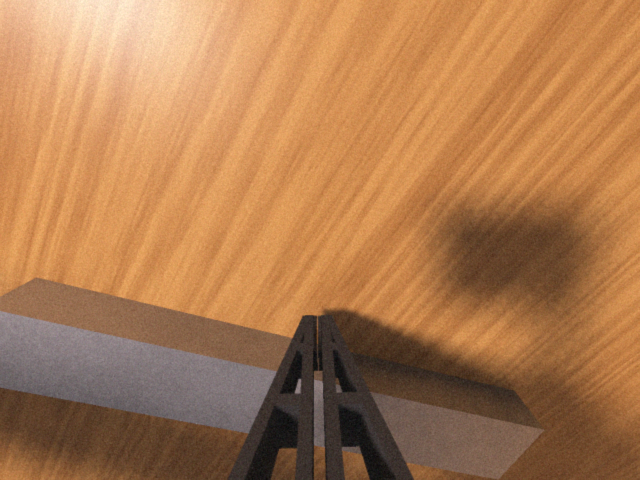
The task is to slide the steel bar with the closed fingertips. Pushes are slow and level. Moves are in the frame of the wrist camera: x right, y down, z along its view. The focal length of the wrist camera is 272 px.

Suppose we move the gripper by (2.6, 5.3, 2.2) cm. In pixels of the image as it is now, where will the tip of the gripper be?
(371, 421)

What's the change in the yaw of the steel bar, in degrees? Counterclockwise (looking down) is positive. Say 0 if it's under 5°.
-15
